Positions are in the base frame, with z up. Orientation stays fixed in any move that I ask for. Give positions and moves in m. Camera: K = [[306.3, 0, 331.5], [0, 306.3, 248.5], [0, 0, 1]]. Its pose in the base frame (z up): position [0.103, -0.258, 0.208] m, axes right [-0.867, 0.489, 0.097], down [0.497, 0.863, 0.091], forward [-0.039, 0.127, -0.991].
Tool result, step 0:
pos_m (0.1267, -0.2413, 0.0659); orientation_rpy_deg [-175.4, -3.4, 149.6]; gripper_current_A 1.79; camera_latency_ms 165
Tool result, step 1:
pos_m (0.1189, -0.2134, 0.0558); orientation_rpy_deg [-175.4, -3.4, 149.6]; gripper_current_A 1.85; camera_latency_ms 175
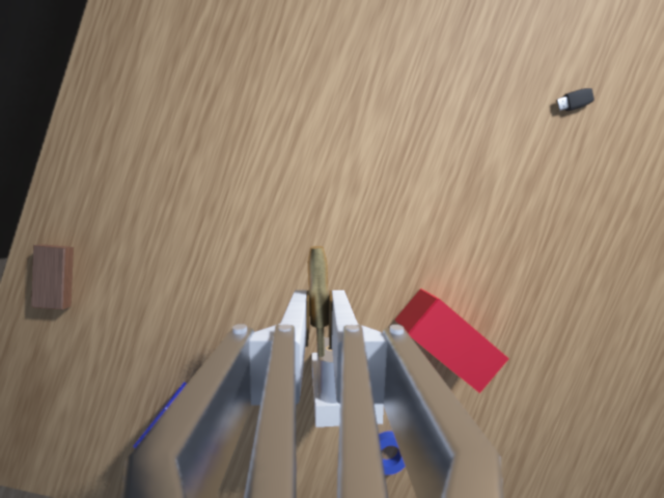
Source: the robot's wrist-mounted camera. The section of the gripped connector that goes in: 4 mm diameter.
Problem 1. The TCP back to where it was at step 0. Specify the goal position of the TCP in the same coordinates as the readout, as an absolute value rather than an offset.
(0.1267, -0.2413, 0.0659)

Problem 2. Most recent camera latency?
175 ms

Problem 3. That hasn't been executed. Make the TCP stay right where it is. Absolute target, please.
(0.1189, -0.2134, 0.0558)
